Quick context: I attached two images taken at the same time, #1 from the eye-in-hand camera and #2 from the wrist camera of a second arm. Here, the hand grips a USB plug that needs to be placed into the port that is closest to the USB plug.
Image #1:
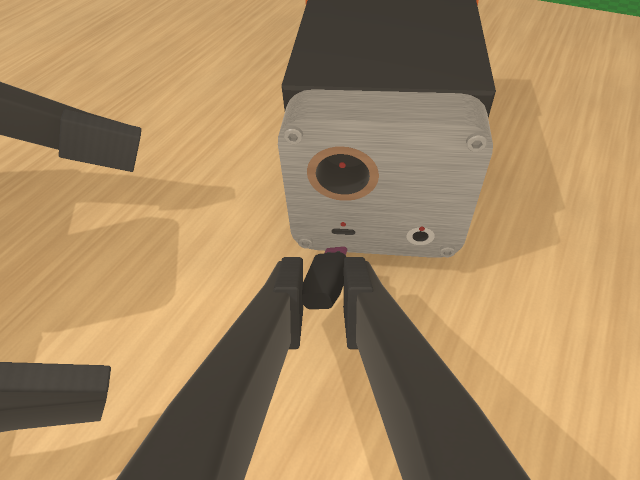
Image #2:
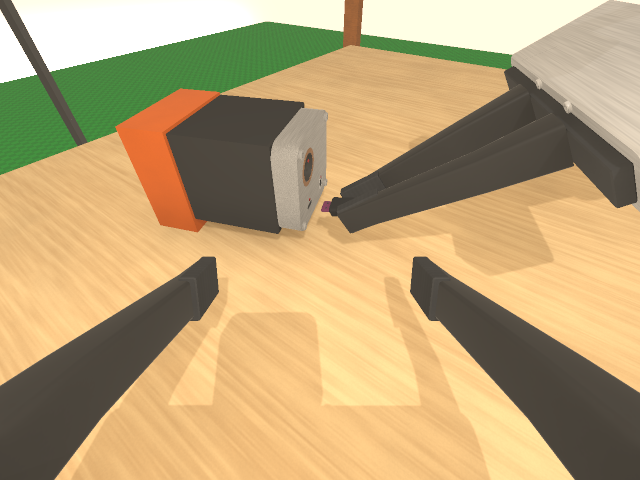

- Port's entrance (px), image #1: [343, 231]
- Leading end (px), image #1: [336, 249]
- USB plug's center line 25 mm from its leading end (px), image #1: [318, 296]
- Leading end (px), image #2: [323, 206]
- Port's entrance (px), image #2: [309, 204]
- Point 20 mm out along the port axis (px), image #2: [338, 209]
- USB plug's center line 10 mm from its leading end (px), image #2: [336, 206]
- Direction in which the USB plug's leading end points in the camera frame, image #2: [-0.88, -0.09, 0.46]
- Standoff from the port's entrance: 10 mm
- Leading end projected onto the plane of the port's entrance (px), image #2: [308, 204]
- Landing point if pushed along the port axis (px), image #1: [339, 229]
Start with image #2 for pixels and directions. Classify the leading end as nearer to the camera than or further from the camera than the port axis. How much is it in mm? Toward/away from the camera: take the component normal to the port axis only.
Nearer, 2 mm
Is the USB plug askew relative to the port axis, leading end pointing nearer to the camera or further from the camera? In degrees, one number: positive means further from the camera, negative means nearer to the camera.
15
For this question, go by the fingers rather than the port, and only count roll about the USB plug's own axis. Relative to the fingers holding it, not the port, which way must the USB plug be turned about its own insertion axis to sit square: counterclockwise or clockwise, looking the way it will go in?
Clockwise
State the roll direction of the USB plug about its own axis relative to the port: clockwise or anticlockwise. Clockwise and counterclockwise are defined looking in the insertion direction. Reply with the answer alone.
Anticlockwise
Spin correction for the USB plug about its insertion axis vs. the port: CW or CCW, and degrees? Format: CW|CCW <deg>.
CW 18
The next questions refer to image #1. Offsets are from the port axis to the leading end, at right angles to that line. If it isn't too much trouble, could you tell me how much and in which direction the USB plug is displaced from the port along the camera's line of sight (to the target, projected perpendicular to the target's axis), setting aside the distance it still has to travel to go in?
1 mm toward the camera
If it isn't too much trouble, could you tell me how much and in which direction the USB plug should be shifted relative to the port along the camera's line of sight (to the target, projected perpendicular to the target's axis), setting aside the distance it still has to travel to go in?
1 mm away from the camera
